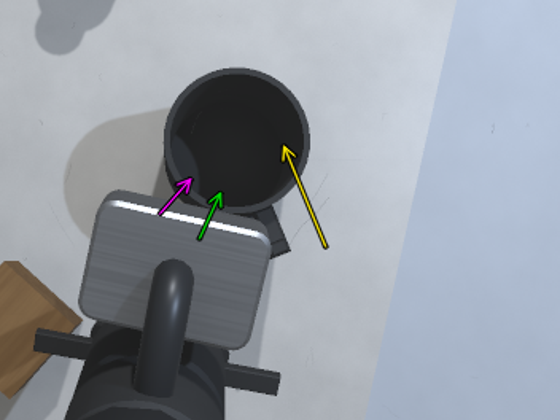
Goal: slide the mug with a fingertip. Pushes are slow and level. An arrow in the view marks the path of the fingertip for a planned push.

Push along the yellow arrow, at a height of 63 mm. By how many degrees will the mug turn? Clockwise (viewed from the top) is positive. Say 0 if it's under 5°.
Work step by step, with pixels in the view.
The push goes from [325, 246] to [284, 146].
In the view, it goes mostly up.
The center of mass is at [234, 160].
The push's line passes right of the center of mass.
Pushing up, right of the center of mass, turns it counterclockwise.
Answer: -22
